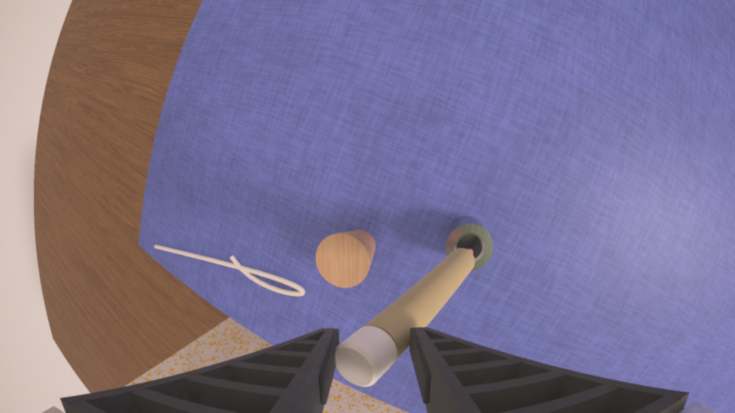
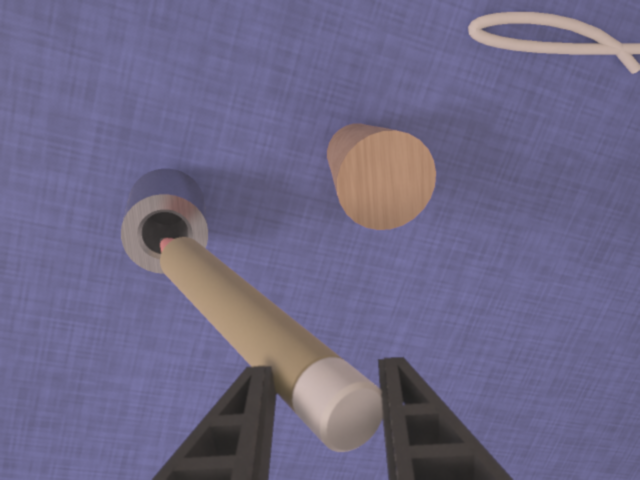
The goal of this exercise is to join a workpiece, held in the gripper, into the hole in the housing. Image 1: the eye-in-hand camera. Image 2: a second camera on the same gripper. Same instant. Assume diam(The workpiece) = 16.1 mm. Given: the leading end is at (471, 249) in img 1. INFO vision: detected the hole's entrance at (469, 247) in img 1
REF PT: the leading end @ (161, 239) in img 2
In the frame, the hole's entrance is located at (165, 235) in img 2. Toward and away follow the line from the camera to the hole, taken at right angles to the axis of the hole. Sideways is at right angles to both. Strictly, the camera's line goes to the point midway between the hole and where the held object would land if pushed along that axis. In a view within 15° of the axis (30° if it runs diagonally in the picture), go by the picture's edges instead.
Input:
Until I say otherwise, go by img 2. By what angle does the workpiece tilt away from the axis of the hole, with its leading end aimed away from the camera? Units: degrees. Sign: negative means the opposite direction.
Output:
+6
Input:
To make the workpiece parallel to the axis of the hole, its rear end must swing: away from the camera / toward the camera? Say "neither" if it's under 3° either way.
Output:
away
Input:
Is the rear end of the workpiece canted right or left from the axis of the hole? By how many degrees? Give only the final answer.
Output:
right, 18°
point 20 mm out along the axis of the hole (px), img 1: (472, 255)
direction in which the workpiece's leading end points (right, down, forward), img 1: [0.55, -0.15, 0.82]
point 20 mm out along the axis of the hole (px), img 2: (164, 254)
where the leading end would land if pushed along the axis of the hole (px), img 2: (162, 235)
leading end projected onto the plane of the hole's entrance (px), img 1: (471, 248)
